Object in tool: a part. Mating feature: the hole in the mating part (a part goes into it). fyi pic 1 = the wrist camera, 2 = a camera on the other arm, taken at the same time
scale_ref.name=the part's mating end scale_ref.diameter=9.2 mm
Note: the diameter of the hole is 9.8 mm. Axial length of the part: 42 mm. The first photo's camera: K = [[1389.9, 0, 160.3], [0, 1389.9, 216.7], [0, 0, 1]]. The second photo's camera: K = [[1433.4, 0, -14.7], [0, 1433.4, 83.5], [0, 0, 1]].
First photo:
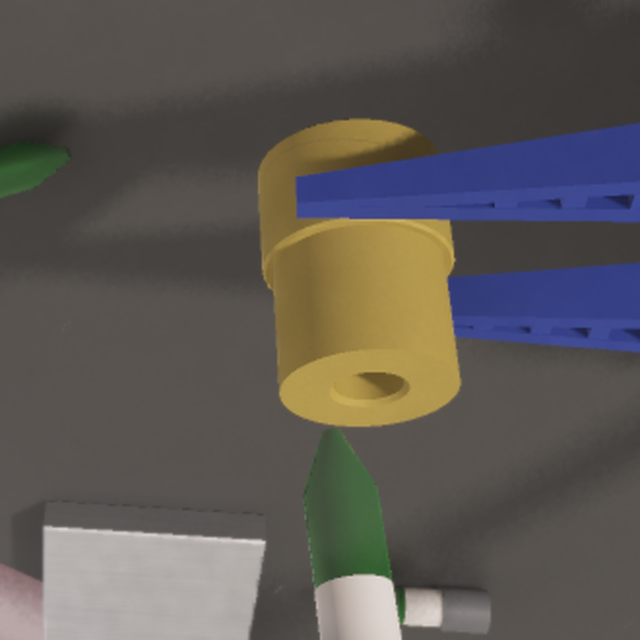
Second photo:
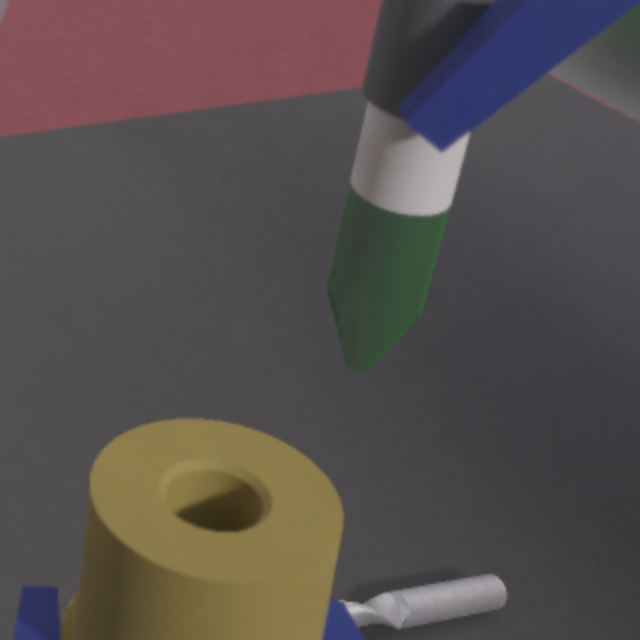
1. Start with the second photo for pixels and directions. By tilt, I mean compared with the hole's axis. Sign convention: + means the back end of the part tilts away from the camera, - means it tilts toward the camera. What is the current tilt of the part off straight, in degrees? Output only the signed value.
-3
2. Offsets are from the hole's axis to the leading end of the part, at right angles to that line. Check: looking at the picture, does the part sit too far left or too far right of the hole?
Too far right
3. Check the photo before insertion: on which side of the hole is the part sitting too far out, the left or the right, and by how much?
The right, 11.6 mm
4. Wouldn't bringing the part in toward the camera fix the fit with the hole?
Yes
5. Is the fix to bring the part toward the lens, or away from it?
Toward the lens, 9.5 mm.
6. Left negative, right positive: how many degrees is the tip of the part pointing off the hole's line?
-3°
